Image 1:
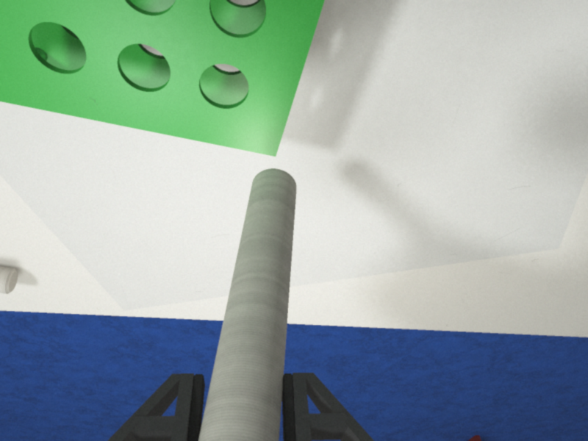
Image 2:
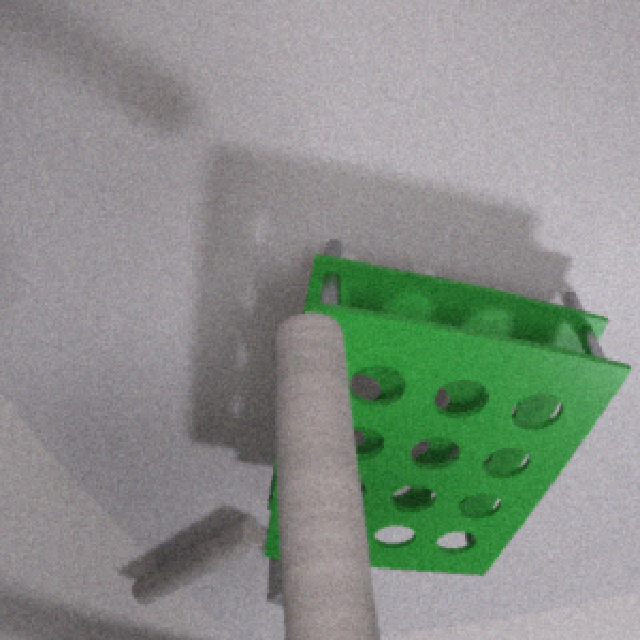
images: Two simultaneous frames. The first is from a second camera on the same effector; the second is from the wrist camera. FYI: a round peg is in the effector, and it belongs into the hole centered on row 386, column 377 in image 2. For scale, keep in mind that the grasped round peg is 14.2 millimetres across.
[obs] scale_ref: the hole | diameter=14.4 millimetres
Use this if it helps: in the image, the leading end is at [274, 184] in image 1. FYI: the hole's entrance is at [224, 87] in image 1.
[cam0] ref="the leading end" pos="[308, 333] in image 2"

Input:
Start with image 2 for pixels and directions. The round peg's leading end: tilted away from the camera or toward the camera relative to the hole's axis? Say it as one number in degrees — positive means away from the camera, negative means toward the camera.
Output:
-6.2
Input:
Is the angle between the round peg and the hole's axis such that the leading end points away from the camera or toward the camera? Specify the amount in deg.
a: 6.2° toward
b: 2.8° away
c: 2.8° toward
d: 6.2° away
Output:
a
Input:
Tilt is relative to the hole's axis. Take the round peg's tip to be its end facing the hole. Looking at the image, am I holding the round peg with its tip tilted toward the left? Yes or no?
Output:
Yes
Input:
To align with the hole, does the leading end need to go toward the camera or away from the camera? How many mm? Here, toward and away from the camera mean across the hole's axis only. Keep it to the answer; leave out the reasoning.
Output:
Away, 26.6 mm
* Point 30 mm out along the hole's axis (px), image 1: [214, 150]
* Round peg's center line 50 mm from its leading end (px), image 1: [257, 310]
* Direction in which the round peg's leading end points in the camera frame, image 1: [0.05, -0.64, 0.77]
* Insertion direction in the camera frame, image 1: [-0.03, -0.72, 0.69]
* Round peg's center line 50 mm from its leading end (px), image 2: [324, 556]
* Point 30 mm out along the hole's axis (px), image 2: [382, 480]
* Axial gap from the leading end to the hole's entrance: 12.1 mm
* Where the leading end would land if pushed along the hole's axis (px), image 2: [311, 299]
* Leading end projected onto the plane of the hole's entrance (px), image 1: [274, 160]
